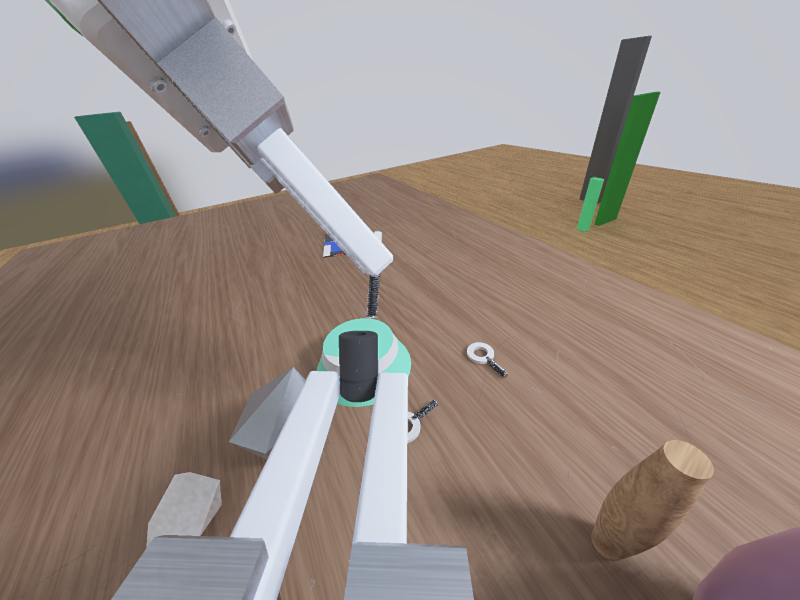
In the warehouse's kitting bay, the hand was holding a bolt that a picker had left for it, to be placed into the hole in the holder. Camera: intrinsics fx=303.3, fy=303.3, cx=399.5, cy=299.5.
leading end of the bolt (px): (371, 317)
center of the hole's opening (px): (358, 334)
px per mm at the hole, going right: 2.7
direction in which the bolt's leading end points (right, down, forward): [-0.06, 0.99, -0.16]
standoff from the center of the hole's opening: 3.6 mm
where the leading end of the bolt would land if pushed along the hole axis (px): (371, 325)
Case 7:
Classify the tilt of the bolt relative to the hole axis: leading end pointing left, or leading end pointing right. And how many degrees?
left, 5.9°
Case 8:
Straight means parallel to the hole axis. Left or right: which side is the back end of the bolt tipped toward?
Right
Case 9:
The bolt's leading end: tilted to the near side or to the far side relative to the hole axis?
near side
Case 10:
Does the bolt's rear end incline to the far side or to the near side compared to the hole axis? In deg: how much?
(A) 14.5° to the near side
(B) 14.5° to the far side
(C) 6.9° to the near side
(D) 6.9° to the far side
B
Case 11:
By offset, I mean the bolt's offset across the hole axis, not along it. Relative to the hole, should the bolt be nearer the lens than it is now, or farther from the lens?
Nearer
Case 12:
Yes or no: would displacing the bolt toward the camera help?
Yes
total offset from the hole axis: 16.4 mm
